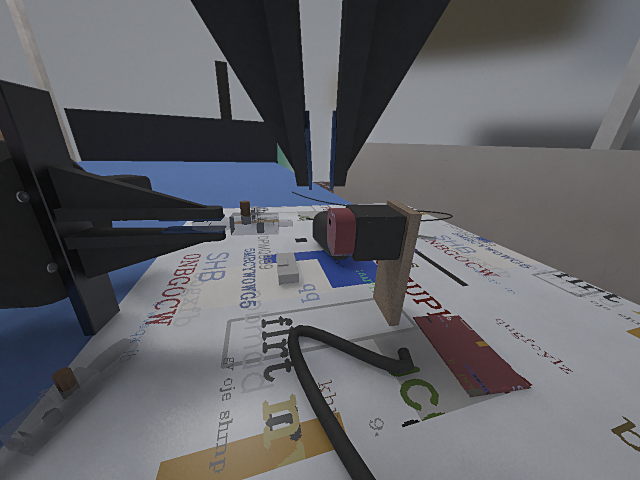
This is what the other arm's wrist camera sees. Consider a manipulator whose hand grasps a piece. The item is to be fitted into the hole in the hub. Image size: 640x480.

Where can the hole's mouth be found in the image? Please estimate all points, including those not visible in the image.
[329, 222]

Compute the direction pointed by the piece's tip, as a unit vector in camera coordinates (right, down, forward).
[0.99, -0.02, 0.15]

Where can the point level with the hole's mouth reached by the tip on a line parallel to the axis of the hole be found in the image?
[329, 222]

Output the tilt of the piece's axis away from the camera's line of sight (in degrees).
88

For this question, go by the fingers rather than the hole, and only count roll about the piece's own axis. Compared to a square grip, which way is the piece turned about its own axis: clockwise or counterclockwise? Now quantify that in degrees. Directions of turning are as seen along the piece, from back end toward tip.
Hard to tell from this view: probably between 14 degrees clockwise and 34 degrees counterclockwise. A closer look or another angle would help.

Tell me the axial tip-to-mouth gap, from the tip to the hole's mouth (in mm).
22

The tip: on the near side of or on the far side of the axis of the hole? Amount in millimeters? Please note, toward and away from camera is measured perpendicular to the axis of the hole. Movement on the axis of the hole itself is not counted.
Unclear from this view: somewhere between 5 mm to the near side and 8 mm to the far side. I'd look again from closer, or from another side.

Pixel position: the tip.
[292, 222]

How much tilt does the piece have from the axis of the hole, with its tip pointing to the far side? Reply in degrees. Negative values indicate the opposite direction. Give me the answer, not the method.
0

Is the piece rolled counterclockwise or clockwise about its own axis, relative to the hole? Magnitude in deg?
Hard to tell from this view: somewhere between 26 degrees clockwise and 22 degrees counterclockwise. I'd look again from closer, or from another side.
